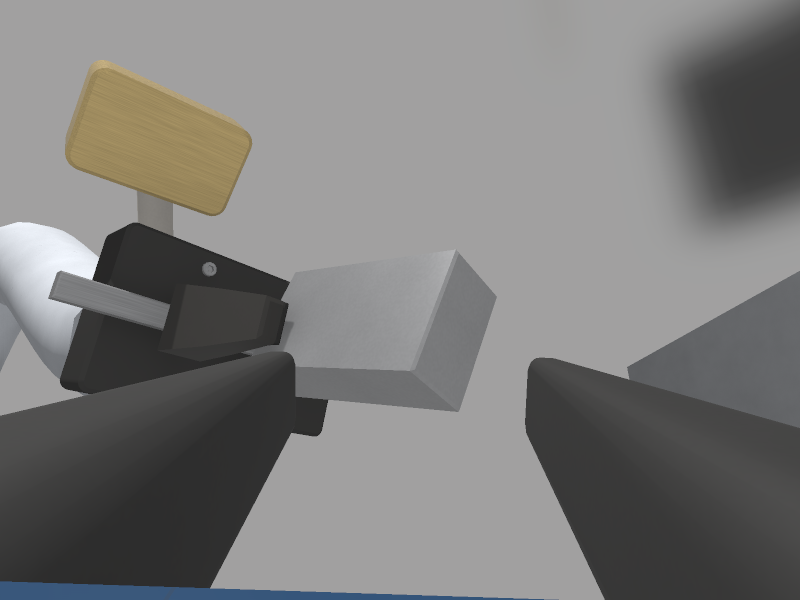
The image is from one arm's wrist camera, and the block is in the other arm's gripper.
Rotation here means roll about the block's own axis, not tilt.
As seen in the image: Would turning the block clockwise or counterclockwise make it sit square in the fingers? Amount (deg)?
counterclockwise, 16°
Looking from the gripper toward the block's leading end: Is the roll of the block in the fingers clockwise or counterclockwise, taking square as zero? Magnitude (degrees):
counterclockwise, 16°
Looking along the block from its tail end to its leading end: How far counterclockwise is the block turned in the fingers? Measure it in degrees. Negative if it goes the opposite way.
+16
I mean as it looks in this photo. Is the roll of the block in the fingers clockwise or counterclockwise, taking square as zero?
clockwise
